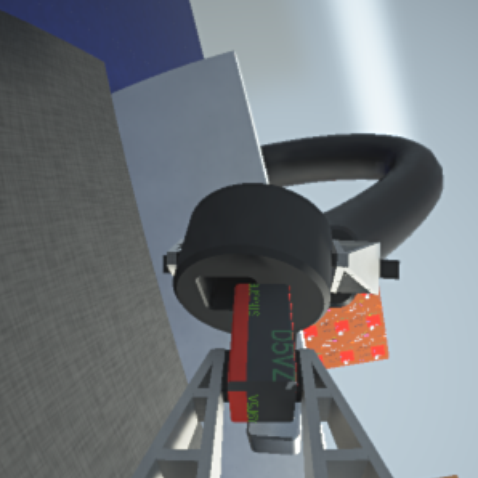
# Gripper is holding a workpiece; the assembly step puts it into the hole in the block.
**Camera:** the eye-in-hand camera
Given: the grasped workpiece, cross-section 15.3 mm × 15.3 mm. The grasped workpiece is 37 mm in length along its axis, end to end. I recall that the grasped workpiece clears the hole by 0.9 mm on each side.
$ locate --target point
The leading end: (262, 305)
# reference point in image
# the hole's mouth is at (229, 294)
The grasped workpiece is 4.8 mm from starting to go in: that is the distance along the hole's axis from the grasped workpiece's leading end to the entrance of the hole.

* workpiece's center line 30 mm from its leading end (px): (262, 381)
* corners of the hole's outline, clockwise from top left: (196, 277), (253, 278), (260, 310), (208, 309)
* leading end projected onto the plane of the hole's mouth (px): (264, 292)

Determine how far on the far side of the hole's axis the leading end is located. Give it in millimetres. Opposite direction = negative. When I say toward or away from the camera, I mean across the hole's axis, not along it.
-4.1

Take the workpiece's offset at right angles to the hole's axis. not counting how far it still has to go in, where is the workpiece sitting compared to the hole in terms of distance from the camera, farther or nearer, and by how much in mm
nearer, 4.1 mm

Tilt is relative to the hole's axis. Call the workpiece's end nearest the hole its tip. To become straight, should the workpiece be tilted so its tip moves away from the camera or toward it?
It should be tilted so its tip moves toward the camera.

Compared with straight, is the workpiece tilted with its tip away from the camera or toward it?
It's tilted with its tip away from the camera.

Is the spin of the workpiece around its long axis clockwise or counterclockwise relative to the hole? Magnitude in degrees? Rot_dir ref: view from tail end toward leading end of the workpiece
clockwise, 5°

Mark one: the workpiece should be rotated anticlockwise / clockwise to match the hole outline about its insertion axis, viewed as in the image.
anticlockwise

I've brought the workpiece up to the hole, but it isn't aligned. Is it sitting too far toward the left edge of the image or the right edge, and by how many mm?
The right edge, 10.1 mm

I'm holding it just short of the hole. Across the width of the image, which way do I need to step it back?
To the left.

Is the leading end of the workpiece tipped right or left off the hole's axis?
left
